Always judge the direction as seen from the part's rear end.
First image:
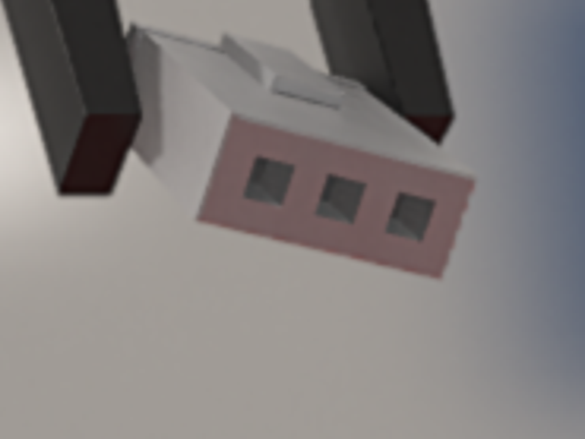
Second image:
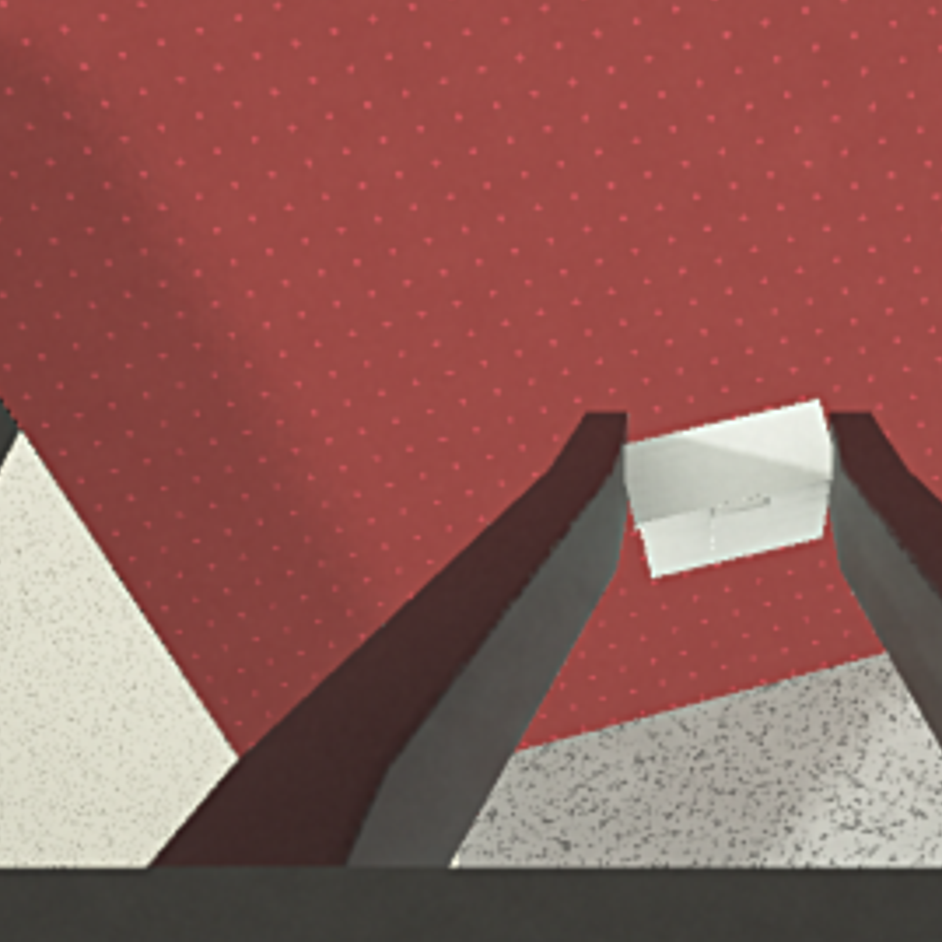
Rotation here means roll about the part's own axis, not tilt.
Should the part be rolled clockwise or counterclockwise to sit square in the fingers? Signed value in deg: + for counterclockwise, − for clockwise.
-14
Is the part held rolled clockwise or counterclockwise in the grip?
counterclockwise
